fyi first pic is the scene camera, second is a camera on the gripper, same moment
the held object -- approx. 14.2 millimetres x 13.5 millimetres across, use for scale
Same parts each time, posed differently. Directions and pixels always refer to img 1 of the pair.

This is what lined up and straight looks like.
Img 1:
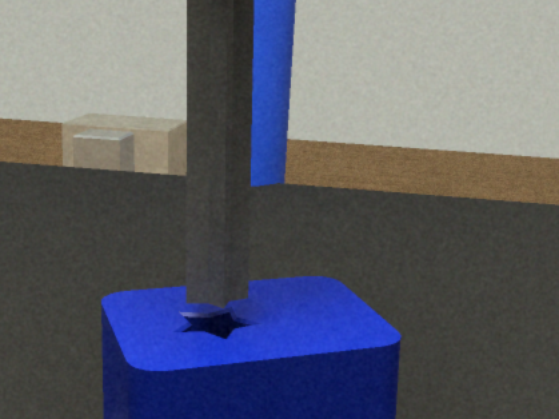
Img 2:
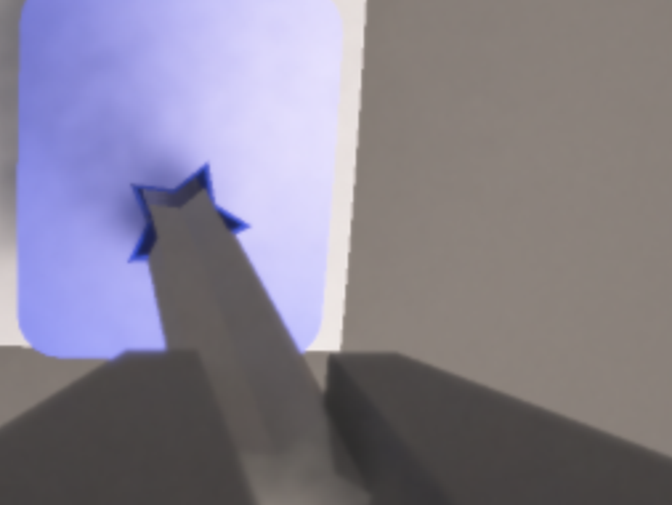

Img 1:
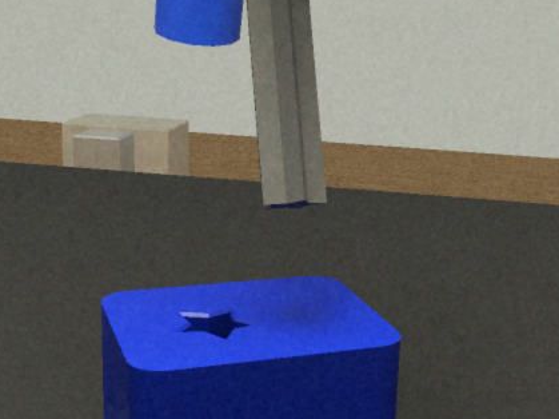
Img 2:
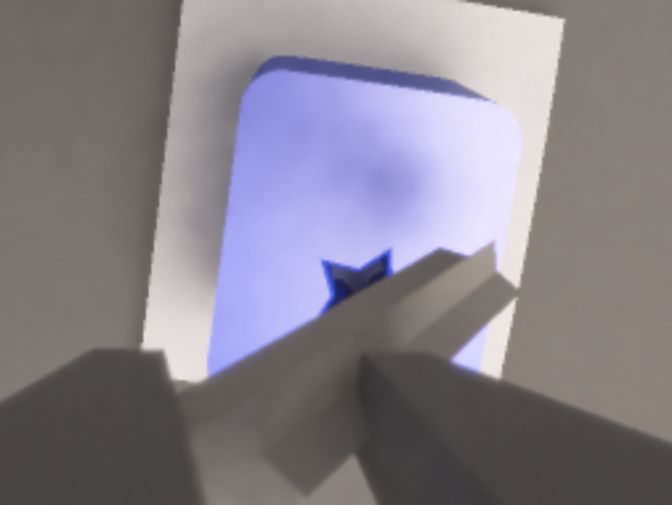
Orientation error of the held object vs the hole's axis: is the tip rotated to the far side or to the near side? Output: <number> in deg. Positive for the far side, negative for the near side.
-21

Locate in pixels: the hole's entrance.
(214, 322)

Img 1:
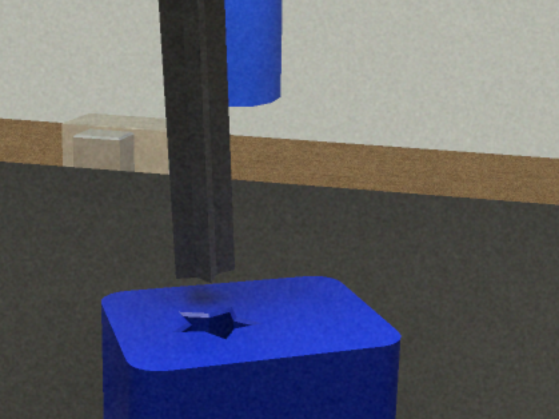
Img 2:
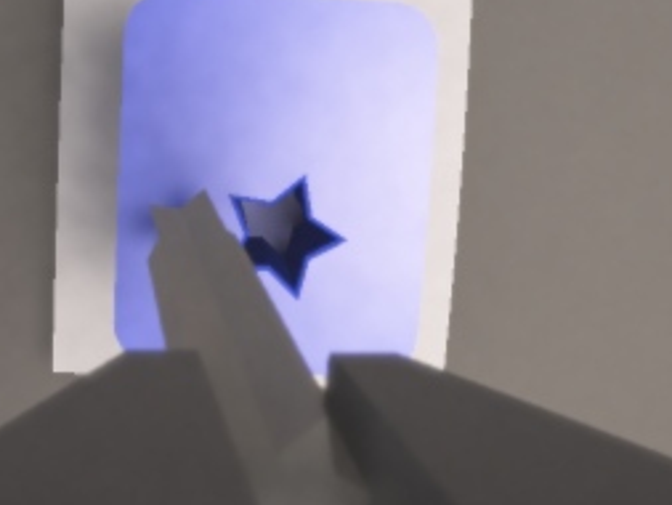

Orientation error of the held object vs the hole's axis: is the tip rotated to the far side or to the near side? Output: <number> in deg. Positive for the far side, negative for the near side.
8

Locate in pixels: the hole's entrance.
(214, 322)

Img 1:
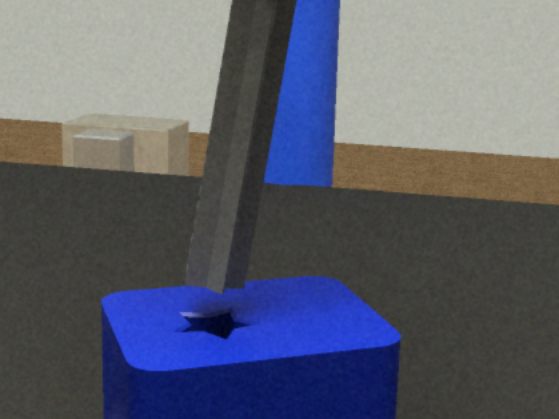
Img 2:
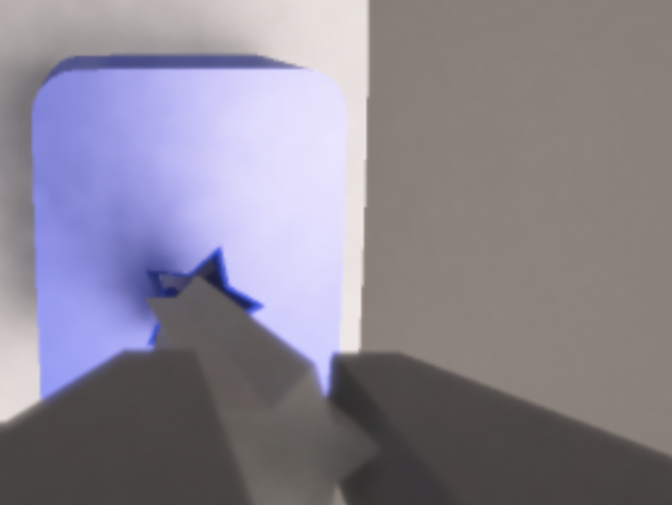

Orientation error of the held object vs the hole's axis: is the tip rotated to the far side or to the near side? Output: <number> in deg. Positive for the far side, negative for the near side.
-2

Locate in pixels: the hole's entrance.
(214, 322)
